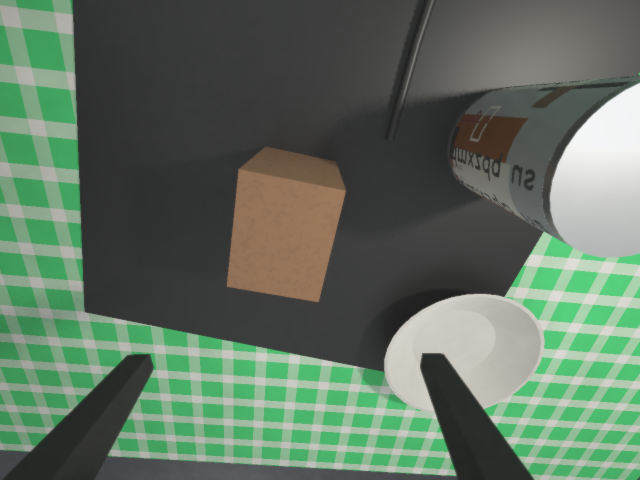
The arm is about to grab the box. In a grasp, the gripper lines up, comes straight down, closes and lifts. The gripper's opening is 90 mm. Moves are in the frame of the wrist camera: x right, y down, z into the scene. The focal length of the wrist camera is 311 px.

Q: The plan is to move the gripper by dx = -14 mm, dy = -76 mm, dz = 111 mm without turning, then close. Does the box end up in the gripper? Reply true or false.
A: true

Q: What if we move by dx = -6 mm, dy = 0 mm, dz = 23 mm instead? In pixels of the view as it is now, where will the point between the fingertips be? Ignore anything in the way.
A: (279, 338)
